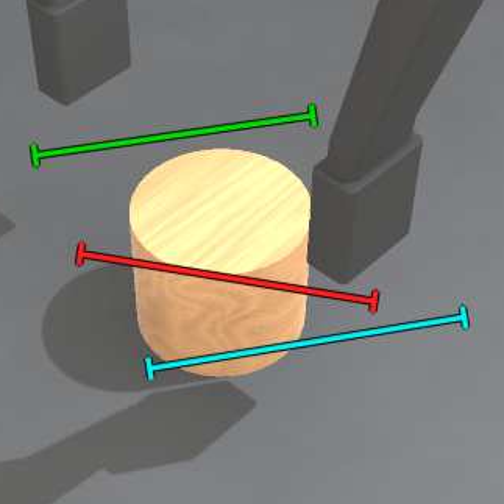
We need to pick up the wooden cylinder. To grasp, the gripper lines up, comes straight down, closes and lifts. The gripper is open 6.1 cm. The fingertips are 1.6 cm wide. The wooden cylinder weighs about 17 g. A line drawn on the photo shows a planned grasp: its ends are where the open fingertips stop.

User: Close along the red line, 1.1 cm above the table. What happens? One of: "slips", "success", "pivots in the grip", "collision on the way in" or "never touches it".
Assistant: success
